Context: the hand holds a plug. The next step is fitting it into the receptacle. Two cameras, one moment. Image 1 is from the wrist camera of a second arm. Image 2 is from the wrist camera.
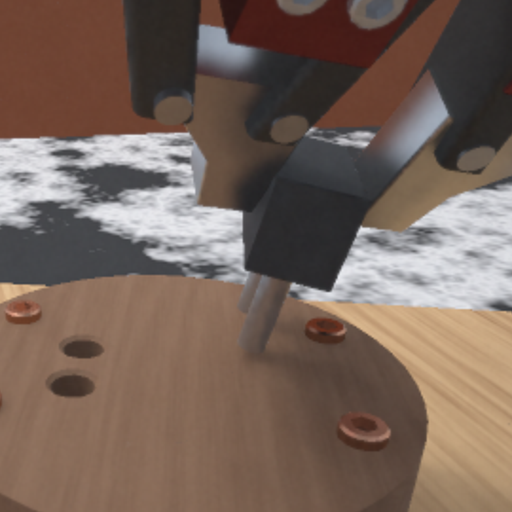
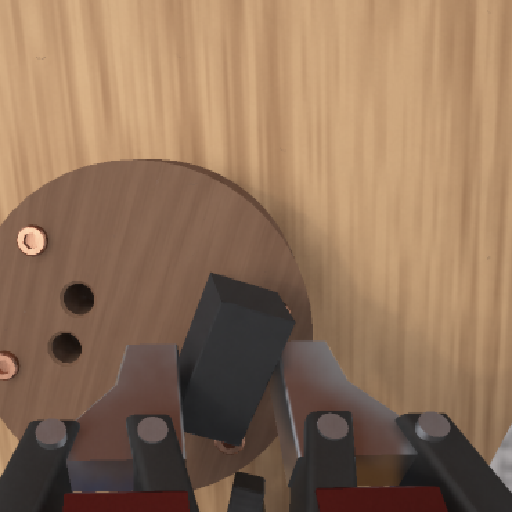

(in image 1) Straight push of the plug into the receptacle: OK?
Not yet. Swing the plug's tail end 12.0° left and 5.3° away from the camera, pivoting on its tip. Roll it 2.2° counterclockwise, as seen from its tail end. Move the plug 29 mm left and 13 mm toward the camera. Then slide it straight in.

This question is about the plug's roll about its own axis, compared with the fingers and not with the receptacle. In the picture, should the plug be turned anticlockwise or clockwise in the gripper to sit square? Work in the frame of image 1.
anticlockwise

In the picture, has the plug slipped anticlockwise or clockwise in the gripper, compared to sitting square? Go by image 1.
clockwise

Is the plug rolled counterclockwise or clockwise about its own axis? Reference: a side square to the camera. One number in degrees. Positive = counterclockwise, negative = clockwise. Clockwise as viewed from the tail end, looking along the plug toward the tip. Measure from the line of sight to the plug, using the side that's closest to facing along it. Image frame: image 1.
11.6

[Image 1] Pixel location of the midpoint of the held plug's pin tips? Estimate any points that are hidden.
[250, 326]

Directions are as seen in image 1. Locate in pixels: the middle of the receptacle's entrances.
[78, 363]

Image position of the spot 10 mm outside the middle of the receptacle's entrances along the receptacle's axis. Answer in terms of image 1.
[77, 308]

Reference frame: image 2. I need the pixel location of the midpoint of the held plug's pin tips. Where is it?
[210, 311]

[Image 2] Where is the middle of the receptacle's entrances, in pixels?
[71, 324]

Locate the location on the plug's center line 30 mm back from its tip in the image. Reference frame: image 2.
[230, 375]

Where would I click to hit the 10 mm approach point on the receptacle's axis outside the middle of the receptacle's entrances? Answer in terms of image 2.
[59, 336]

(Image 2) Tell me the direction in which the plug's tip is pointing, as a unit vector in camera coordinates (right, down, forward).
[-0.01, -0.44, 0.90]

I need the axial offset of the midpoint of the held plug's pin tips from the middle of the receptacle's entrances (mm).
2 mm

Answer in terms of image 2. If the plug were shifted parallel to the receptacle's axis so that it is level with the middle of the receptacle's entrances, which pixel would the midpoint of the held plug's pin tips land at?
[210, 309]

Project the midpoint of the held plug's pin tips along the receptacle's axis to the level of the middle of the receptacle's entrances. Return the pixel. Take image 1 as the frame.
[249, 337]

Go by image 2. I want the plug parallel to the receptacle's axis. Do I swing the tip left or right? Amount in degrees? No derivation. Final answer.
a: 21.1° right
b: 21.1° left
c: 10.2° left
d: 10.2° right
d

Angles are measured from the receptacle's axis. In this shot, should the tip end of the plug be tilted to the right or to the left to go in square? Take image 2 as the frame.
It should be tilted to the right.

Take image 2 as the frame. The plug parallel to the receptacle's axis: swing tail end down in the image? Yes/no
No
